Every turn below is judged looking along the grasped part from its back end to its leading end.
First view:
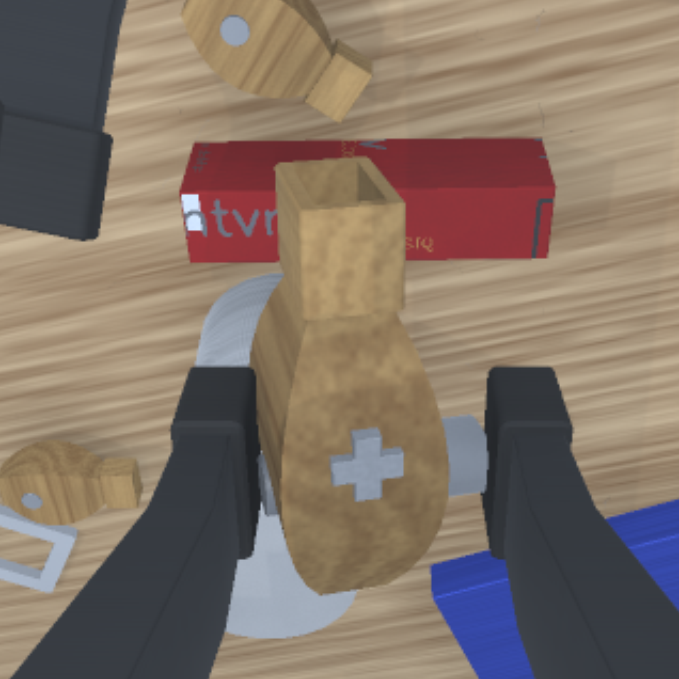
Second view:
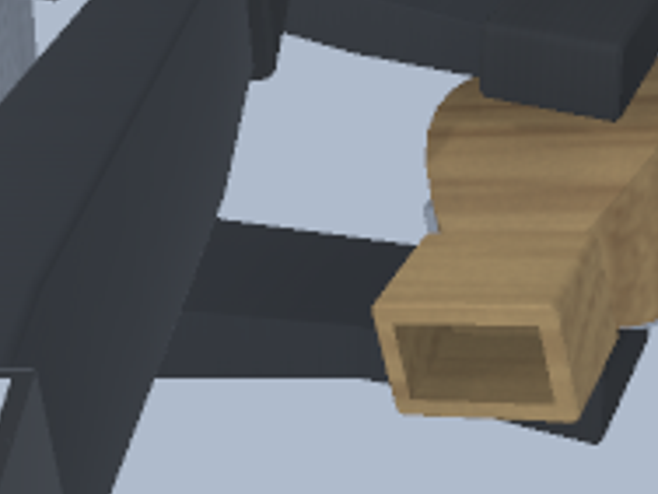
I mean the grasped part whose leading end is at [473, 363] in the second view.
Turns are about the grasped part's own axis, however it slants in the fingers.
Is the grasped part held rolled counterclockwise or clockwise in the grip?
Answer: Clockwise
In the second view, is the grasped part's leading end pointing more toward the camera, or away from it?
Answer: Toward
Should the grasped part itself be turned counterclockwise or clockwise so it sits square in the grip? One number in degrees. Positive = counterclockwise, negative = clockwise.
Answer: 14
